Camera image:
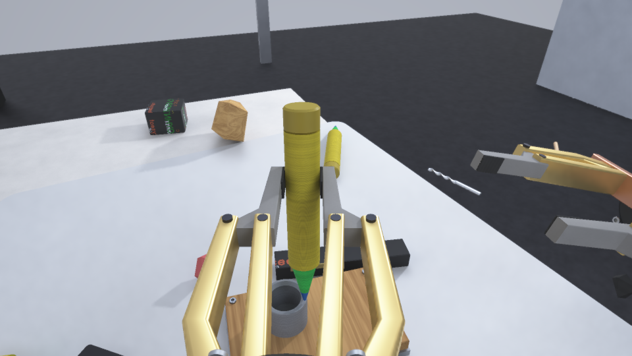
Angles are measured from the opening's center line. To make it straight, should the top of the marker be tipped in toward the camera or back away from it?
It should be tipped 9 degrees in toward the camera.

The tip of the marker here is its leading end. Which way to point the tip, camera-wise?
Away from the camera.

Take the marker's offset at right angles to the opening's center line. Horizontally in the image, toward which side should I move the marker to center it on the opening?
The left.

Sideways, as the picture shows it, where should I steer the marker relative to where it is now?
Further left

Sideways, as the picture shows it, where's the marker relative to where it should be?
Too far right

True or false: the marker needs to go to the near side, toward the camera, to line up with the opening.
False
